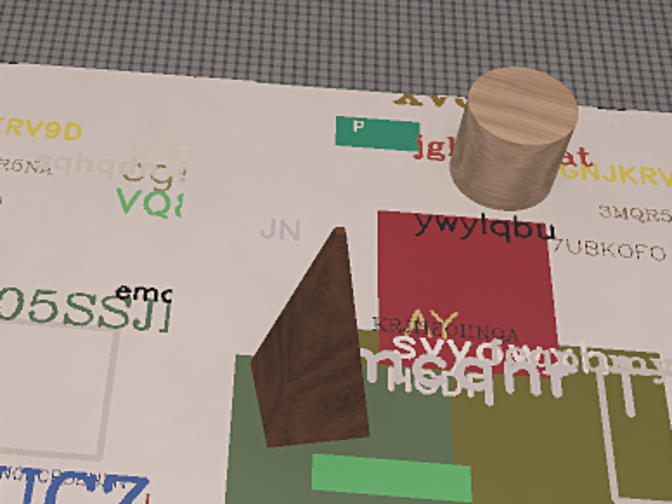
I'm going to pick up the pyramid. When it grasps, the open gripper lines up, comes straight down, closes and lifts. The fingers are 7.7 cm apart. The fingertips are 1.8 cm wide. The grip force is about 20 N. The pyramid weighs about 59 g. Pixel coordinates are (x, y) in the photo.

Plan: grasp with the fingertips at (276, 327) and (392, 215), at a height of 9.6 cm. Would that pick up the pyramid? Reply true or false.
true
